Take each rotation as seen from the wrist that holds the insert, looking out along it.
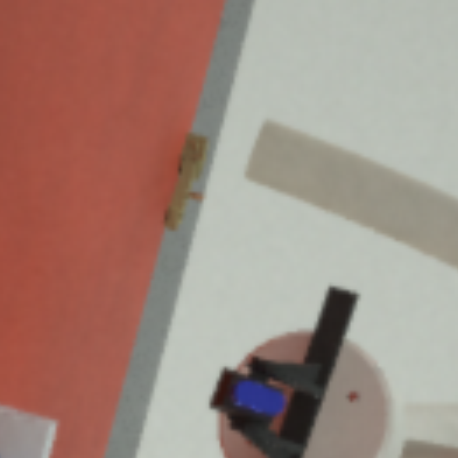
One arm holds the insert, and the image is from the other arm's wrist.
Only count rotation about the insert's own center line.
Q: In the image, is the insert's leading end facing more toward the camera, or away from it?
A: toward
